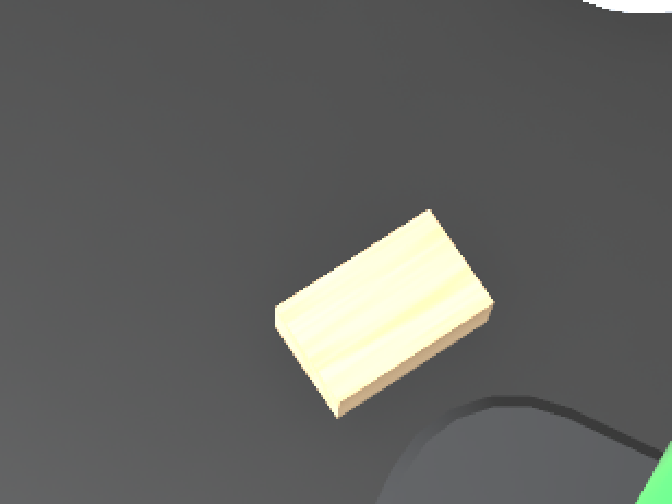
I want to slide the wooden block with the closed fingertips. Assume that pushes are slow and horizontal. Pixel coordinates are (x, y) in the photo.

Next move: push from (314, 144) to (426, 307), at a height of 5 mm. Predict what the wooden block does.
It slides, and turns clockwise by about 50° (seen from above).
